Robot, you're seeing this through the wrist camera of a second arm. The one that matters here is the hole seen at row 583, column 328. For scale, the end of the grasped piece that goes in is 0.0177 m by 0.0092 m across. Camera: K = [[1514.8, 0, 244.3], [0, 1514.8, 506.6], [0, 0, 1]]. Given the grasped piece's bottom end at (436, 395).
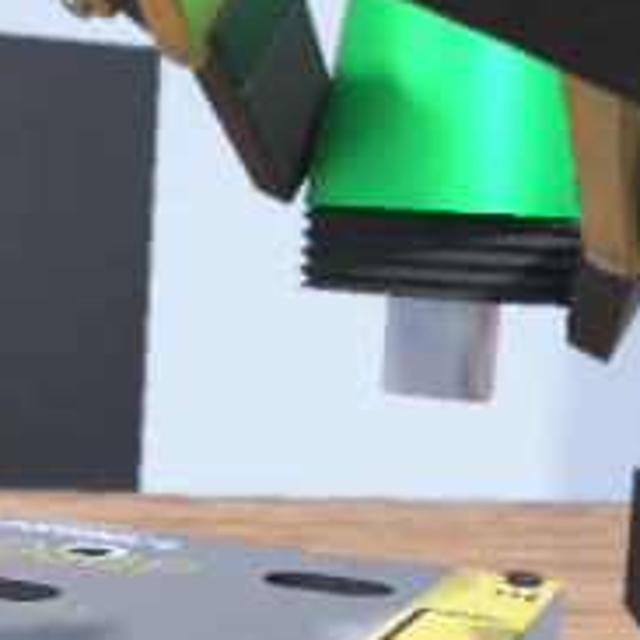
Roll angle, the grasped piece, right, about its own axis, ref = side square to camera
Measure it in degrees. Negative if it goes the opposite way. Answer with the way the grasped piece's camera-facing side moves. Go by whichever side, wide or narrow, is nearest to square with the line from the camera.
-21
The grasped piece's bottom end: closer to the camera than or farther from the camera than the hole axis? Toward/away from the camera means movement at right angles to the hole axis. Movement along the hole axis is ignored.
farther
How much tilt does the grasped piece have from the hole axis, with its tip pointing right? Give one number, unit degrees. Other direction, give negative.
0
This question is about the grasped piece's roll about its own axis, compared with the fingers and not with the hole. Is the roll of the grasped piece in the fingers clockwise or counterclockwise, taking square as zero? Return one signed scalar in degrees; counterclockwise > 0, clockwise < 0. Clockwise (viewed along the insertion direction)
-7
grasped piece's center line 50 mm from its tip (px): (462, 57)
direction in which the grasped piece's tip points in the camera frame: [-0.05, 0.98, 0.18]
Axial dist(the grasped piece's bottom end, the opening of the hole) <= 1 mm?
no
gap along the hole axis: 28.0 mm
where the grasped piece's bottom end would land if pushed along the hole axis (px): (422, 574)
